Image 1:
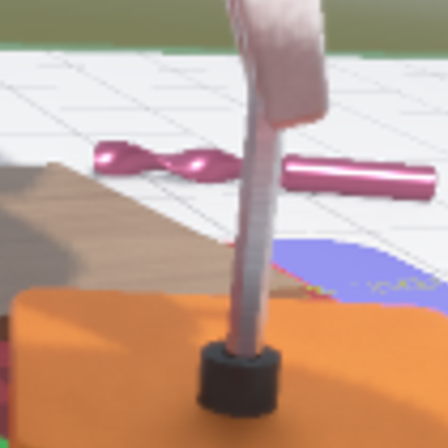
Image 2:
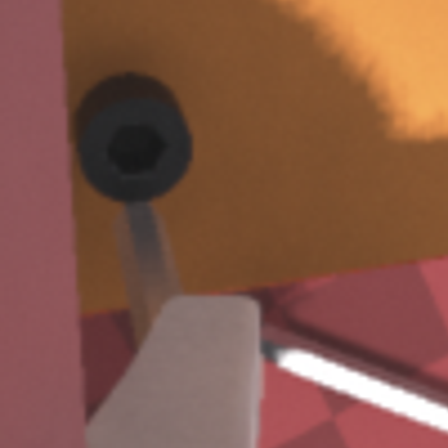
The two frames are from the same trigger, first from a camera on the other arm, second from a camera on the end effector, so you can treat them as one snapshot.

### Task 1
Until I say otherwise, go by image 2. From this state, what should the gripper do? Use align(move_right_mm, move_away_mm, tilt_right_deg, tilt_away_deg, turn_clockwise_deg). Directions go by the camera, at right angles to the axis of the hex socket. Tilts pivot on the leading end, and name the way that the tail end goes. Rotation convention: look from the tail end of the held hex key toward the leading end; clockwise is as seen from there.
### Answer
align(1.2, -4.2, 1, -4, -2)
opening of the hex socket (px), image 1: (241, 352)
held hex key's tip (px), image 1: (244, 351)
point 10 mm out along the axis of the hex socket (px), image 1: (250, 246)
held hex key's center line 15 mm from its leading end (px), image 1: (259, 188)
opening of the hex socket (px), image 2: (136, 151)
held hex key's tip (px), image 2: (137, 220)
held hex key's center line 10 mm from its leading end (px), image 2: (156, 301)
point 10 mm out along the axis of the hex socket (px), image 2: (155, 215)
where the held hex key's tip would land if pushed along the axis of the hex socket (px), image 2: (135, 210)
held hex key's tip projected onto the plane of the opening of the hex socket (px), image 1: (242, 367)

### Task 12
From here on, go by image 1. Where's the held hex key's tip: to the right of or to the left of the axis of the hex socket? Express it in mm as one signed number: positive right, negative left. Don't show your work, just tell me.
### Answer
+0.2

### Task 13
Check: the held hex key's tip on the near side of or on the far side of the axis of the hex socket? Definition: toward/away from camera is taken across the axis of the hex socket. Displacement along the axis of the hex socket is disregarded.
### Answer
near side

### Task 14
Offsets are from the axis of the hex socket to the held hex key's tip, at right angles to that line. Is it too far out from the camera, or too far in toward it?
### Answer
Too far in toward the camera, 4.3 mm.
